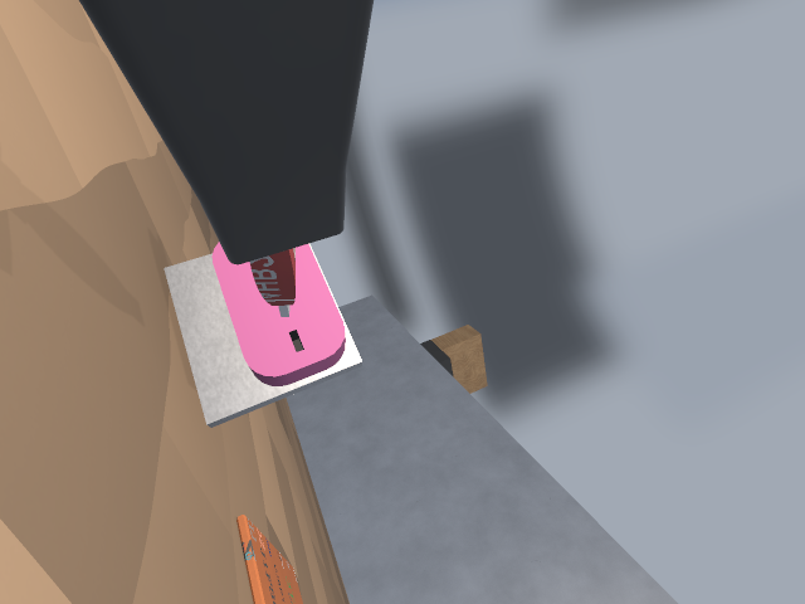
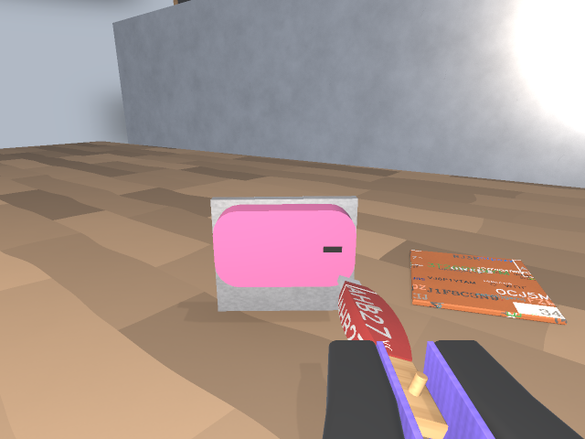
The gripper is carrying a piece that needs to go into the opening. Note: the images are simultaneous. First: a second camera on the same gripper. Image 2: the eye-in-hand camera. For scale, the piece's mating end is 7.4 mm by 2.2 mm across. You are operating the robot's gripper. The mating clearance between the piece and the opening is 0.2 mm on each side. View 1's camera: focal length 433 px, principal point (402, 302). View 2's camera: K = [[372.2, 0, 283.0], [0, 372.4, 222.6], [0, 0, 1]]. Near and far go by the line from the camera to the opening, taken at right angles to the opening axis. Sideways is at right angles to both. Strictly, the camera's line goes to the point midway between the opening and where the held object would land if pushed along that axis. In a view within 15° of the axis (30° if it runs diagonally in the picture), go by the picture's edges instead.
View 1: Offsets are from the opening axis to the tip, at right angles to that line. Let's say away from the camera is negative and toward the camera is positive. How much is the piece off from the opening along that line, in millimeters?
+2 mm

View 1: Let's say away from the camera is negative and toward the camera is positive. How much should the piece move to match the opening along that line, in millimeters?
-2 mm

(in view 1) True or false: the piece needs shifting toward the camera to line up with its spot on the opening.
False

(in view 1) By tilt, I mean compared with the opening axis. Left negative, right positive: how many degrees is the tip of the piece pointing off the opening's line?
-2°

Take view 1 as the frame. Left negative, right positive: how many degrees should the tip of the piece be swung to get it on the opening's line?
2°

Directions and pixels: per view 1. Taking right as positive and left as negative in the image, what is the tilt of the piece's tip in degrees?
-2°

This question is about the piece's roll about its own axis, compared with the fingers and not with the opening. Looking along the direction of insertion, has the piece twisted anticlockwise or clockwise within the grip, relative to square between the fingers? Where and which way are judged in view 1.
clockwise

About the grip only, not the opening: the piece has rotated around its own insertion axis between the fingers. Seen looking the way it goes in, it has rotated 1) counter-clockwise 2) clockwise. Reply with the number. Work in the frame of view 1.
2

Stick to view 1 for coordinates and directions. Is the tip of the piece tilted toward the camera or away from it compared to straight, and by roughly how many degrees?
Away from the camera, 3°

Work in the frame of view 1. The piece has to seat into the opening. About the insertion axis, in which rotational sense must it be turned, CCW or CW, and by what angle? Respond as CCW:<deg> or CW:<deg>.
CCW:19
